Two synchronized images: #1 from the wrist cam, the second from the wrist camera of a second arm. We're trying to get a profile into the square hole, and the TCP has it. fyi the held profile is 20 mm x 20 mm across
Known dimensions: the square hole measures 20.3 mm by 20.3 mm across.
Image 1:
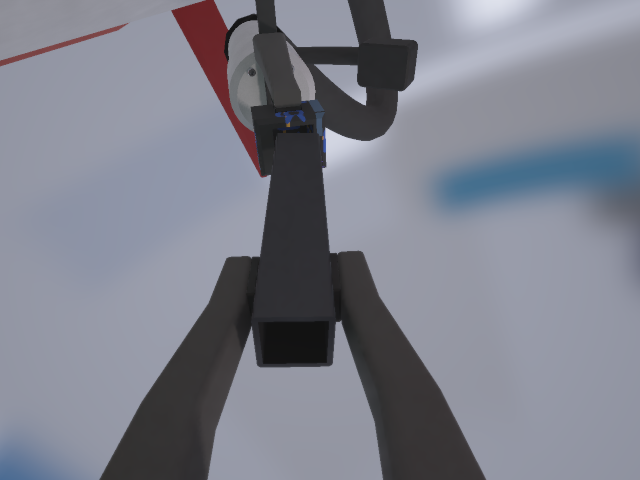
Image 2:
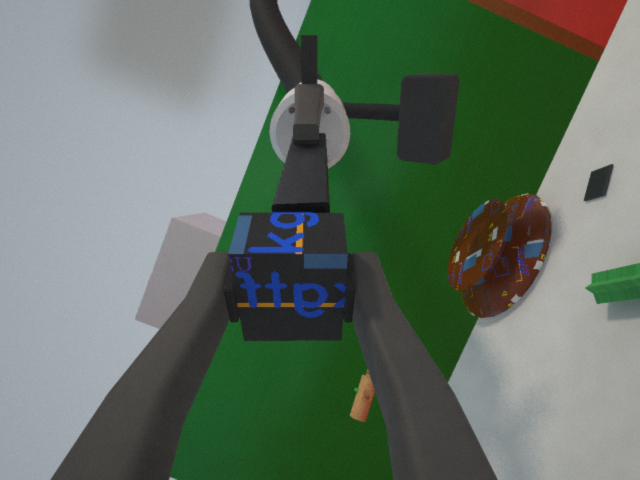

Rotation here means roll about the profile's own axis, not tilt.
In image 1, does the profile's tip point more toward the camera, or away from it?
away
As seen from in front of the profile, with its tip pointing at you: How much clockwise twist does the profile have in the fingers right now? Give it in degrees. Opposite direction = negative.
-3.1
